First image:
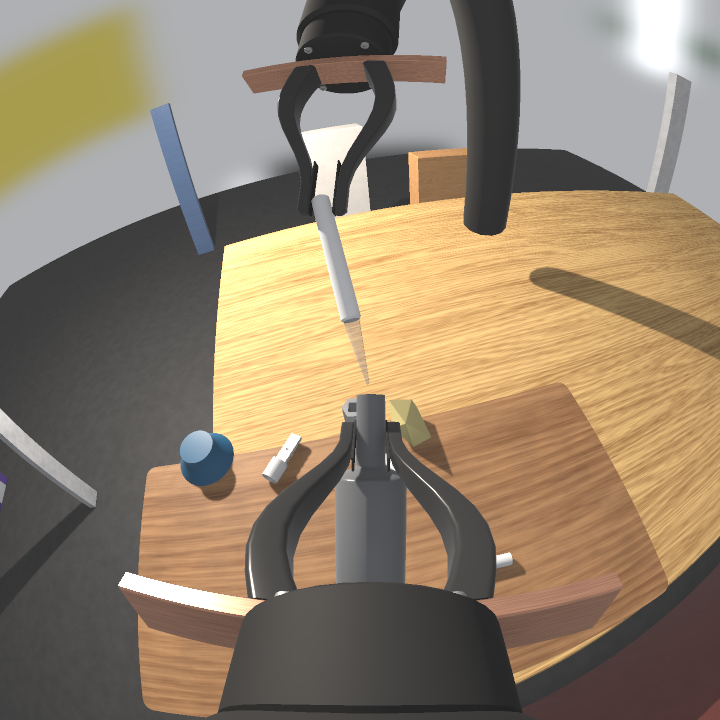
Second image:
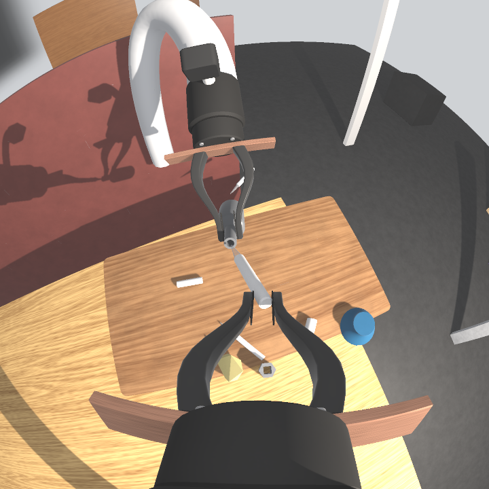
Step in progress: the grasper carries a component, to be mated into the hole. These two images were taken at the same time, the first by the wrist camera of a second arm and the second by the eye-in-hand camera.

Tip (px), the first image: [368, 384]
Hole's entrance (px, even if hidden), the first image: [370, 395]
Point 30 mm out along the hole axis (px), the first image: [370, 332]
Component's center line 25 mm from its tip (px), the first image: [354, 333]
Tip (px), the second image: [231, 245]
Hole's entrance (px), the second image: [230, 243]
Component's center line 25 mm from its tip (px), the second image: [237, 255]
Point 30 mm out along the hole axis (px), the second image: [229, 259]
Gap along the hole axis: 5.3 mm
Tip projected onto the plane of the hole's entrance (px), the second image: [231, 242]
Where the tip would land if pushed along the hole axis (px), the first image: [368, 395]
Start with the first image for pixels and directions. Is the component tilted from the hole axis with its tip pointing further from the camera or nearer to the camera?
Further
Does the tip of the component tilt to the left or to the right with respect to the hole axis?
Right
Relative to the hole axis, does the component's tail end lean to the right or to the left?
Left
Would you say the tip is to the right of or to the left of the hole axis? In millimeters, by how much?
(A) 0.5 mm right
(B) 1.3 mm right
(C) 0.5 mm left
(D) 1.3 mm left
D
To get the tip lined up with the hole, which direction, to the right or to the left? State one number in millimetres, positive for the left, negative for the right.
-1.3
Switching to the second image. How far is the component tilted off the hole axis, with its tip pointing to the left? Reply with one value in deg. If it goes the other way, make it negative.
13
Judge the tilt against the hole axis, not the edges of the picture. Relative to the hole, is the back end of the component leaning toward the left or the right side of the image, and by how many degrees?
Toward the right side, 13 degrees
